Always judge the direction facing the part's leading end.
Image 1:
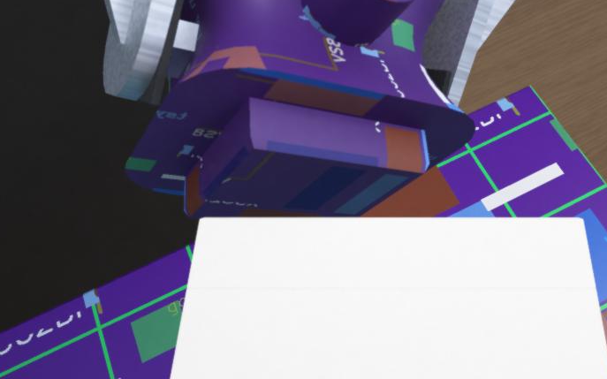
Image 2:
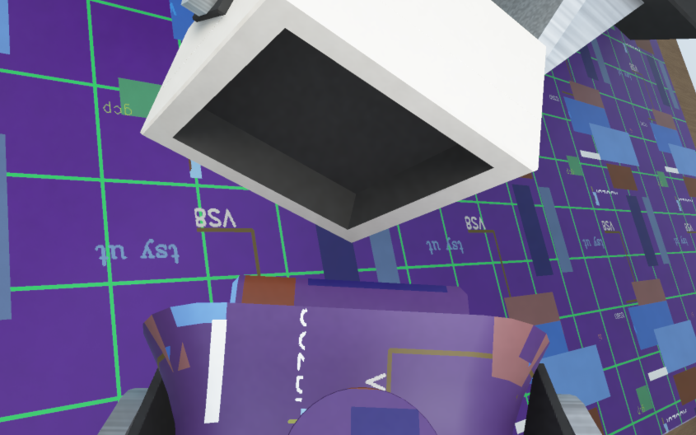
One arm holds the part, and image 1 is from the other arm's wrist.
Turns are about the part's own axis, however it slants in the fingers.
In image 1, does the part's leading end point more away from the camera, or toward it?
toward
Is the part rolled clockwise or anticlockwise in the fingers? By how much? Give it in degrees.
anticlockwise, 5°
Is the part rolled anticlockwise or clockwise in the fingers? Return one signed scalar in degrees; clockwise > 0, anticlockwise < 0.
-5
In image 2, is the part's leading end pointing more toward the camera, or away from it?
away
